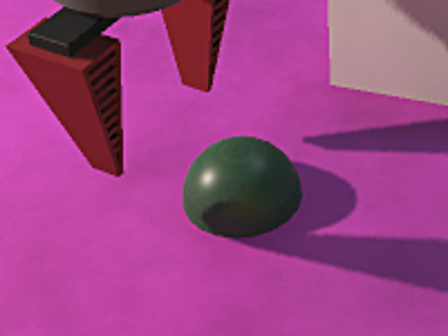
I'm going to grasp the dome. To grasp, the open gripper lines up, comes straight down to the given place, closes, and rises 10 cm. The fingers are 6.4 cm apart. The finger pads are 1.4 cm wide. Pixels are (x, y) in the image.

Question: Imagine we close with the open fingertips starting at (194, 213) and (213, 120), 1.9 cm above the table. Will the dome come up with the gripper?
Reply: No.
